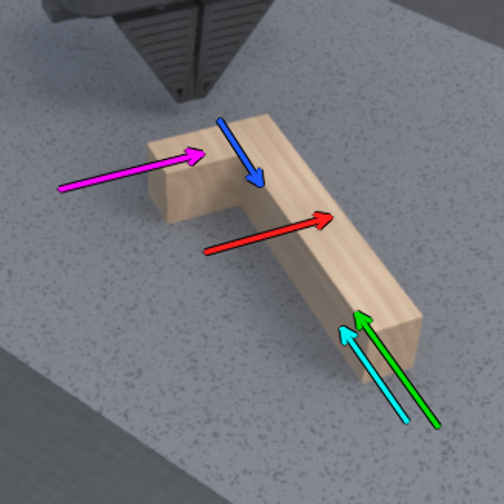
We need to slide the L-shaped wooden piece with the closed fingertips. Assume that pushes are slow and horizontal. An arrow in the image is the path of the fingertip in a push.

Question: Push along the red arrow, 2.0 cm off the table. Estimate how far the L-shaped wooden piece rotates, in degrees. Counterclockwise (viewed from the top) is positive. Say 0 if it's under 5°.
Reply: 18
